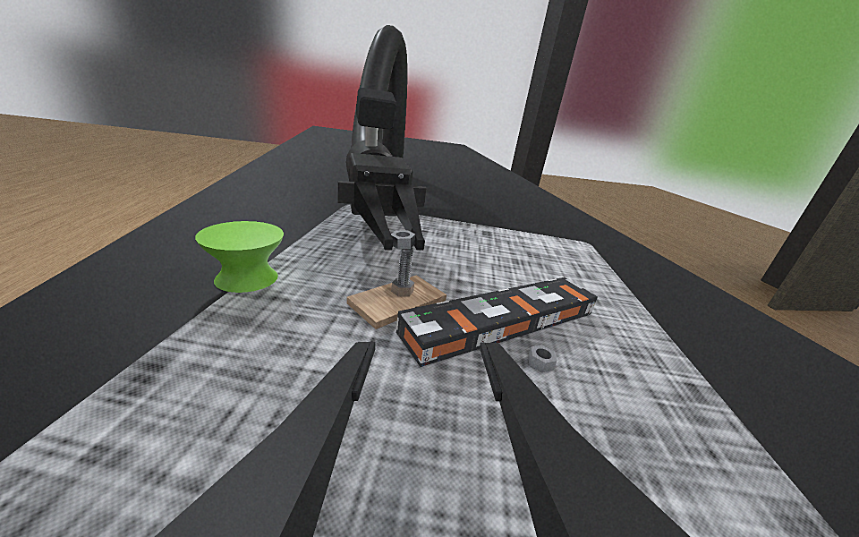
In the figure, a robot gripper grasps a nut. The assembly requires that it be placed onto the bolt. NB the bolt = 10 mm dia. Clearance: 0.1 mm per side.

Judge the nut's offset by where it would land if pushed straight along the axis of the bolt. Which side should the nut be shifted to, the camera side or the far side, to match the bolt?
The far side, 3.5 mm.
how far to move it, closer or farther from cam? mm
farther, 3.5 mm
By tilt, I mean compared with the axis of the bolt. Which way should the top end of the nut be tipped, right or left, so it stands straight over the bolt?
It should be tipped right.
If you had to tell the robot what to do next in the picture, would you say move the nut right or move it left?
I'd say move it right.
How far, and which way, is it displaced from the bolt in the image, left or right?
3.4 mm left
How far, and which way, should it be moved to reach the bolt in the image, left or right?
3.4 mm right
